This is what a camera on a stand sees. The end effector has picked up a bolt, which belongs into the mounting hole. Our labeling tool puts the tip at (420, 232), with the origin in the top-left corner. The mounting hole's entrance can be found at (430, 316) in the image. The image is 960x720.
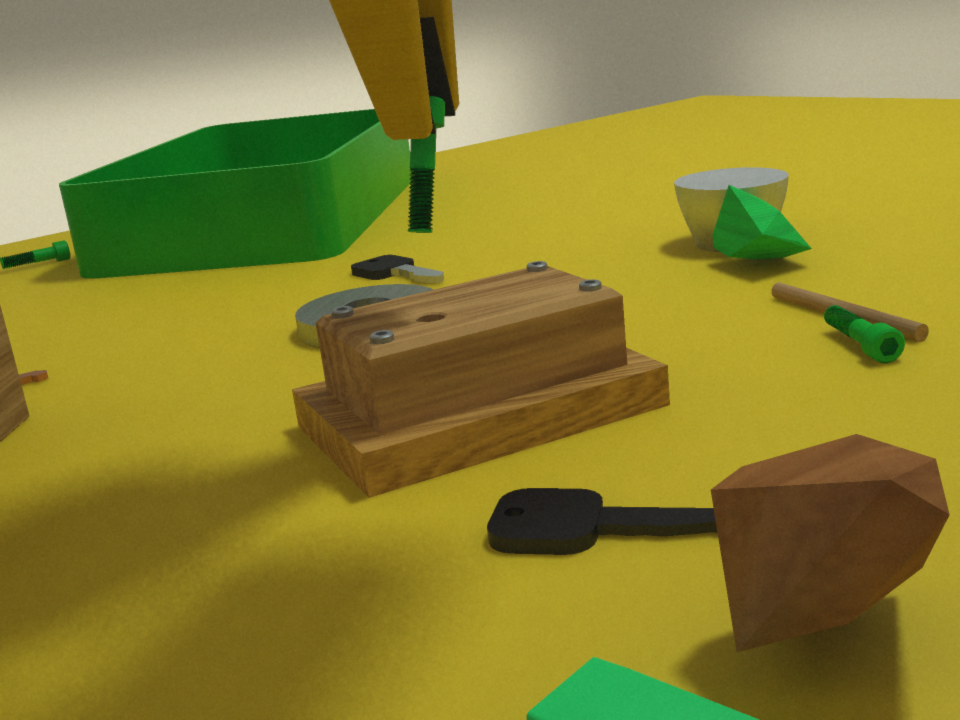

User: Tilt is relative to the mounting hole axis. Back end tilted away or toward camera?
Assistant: away
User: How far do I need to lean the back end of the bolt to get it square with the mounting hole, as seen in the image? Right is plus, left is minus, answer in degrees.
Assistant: -9°
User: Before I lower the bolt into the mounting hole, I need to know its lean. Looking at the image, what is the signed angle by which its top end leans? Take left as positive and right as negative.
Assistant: -9°
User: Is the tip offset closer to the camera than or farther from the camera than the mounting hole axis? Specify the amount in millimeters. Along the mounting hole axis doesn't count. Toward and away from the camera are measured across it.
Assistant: 0.4 mm farther
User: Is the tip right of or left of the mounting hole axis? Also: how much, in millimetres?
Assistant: 0.2 mm right
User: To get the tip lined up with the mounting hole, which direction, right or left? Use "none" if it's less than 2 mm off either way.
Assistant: none
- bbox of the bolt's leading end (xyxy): [407, 230, 432, 233]
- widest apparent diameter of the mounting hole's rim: 29 px
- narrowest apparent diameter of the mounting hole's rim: 8 px
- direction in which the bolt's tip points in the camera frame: [-0.04, 1.00, 0.03]
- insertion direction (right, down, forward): [0.11, 0.94, 0.32]
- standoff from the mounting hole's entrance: 20.2 mm
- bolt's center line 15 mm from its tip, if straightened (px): (411, 166)
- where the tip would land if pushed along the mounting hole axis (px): (431, 316)
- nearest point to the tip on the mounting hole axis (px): (419, 232)
